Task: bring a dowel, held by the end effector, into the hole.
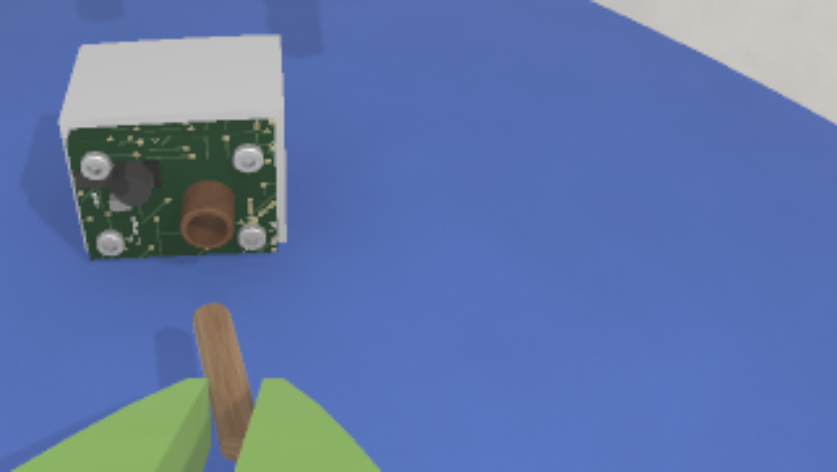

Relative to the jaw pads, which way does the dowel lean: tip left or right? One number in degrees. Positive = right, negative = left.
-14
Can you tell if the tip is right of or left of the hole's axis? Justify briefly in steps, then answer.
Tip at (211, 318), hole at (207, 230)
Gap along the axis ≈ 24.9 mm
Pushed straight in, it lands at (214, 229)
Its miss has a component of 7.0 px right
Scale that way ≈ 4.91 px/mm
Offset = 7.0 / 4.91 = 1.4 mm
So: right
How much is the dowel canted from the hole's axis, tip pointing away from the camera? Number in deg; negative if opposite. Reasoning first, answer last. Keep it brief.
Tip at (211, 318)
30 mm back along its center line: (240, 436)
If it were straight, that would be at (208, 452)
The difference has a component of 13.7 px toward the camera
At about 3.59 px/mm, that's 13.7 / 3.59 = 3.8 mm
Its rear end leans asin(3.8 / 30) = 7° that way, so its tip points away from the camera
So: 7
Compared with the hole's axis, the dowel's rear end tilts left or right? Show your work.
Tip at (211, 318)
30 mm back along its center line: (240, 436)
If it were straight, that would be at (208, 452)
The difference has a component of 30.6 px right
At about 6.17 px/mm, that's 30.6 / 6.17 = 5.0 mm
Its rear end leans asin(5.0 / 30) = 10° that way, so its tip points left
So: right
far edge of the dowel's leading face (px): (211, 333)
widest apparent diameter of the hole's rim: 42 px
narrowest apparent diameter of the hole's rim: 31 px
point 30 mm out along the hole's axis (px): (203, 339)
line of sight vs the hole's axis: 41°
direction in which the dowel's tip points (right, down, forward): [-0.24, -0.65, 0.72]
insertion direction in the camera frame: [-0.07, -0.75, 0.66]
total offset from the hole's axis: 1.4 mm
